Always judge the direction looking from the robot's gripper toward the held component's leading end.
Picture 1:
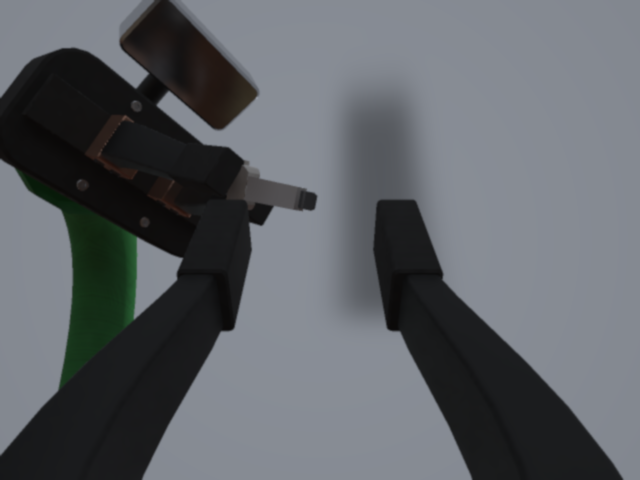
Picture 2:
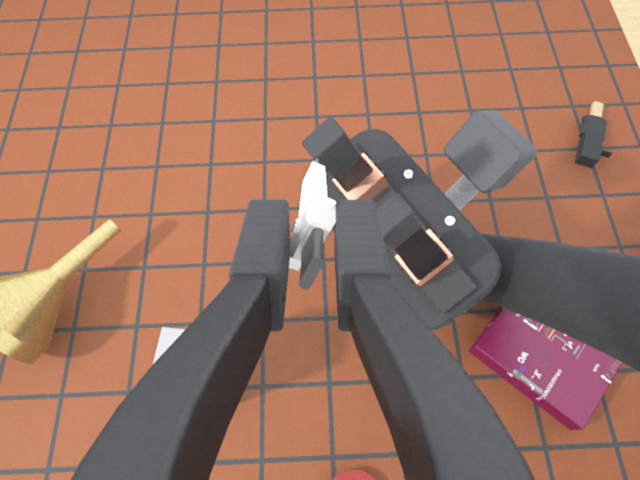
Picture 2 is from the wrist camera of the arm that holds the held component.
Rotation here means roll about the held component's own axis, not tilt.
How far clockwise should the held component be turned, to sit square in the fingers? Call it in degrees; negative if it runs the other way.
-24
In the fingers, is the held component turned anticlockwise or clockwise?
Clockwise
